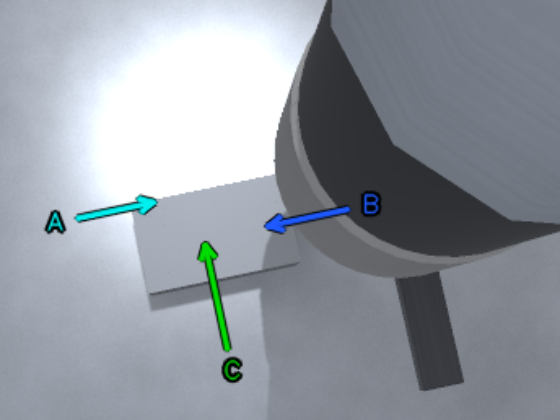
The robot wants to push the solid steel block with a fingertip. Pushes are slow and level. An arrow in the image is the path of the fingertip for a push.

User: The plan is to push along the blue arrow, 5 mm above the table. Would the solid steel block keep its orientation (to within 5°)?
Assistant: Yes
